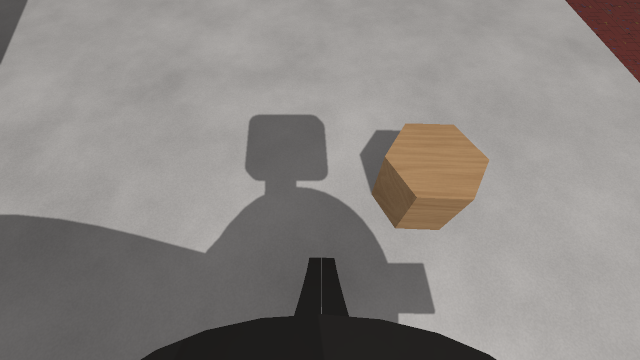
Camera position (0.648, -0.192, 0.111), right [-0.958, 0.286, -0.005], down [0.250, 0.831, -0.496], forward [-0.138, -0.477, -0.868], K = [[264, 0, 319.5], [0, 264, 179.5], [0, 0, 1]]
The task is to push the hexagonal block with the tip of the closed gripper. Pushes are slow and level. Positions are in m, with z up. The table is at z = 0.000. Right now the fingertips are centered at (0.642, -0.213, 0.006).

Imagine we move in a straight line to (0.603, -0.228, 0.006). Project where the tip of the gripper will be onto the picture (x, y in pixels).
(396, 205)

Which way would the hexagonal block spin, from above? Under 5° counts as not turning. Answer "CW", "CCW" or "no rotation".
no rotation
